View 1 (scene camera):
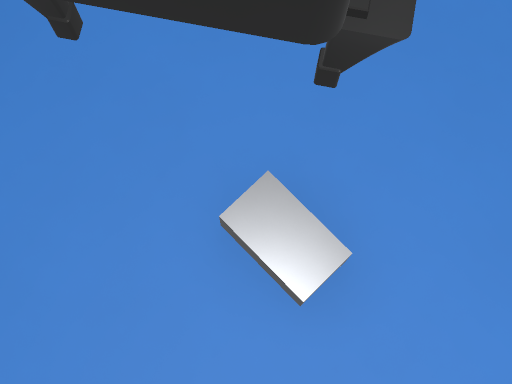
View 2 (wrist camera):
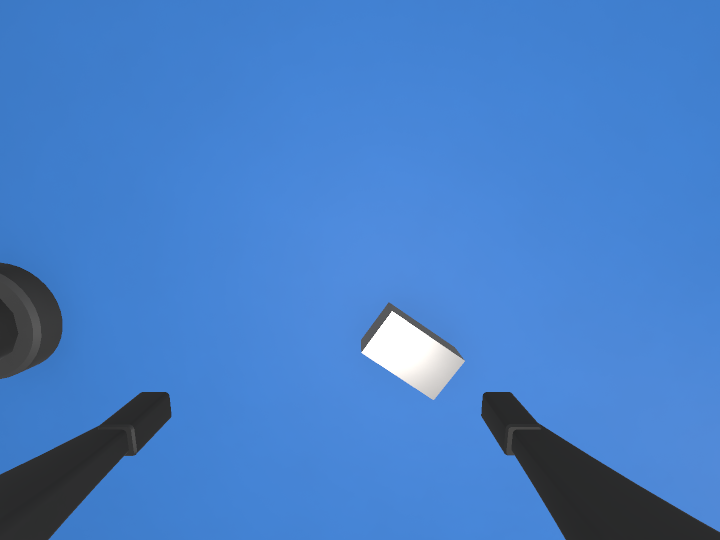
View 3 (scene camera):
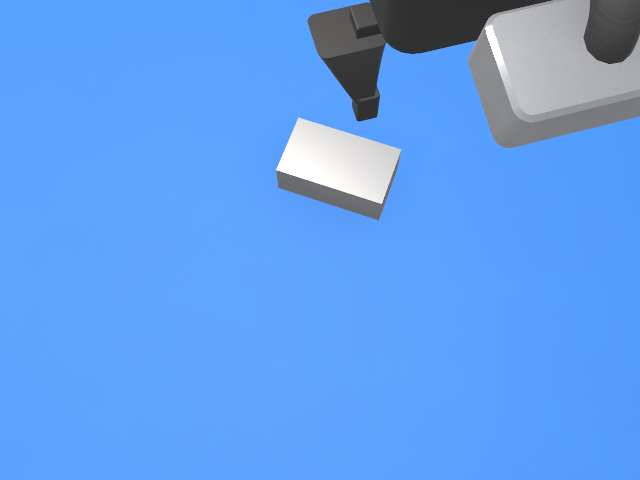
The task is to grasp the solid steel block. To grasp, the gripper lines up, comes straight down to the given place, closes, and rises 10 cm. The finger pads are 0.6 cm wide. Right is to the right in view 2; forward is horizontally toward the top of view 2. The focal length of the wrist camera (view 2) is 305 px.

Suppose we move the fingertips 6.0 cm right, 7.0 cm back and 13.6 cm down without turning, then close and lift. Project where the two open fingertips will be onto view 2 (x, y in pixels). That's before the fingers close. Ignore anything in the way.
(358, 382) and (482, 382)

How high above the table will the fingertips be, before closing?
1.4 cm

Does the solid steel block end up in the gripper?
No

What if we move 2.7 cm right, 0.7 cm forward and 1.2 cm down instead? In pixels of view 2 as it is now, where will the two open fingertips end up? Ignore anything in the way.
(265, 366) and (543, 366)

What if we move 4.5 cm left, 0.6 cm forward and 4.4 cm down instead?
(129, 336) and (346, 336)

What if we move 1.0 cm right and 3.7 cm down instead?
(245, 354) and (471, 354)

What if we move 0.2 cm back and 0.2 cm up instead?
(168, 414) and (483, 413)

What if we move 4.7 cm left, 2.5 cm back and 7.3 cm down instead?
(170, 368) and (344, 368)

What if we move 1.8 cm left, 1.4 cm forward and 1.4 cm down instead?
(138, 345) and (417, 345)

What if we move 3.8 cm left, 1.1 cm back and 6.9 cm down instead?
(179, 348) and (360, 348)

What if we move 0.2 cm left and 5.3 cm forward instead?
(146, 238) and (486, 239)
